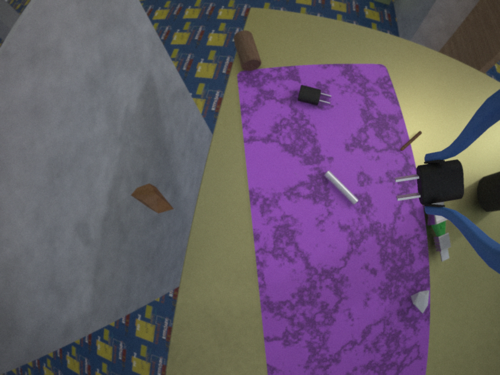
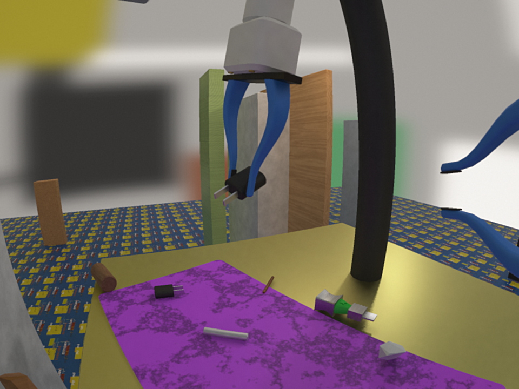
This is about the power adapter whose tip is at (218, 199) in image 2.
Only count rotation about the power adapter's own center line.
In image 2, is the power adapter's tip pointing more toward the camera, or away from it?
Toward
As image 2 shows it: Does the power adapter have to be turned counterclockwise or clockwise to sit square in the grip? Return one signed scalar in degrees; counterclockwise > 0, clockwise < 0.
15
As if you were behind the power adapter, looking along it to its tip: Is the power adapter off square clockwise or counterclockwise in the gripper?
Counterclockwise
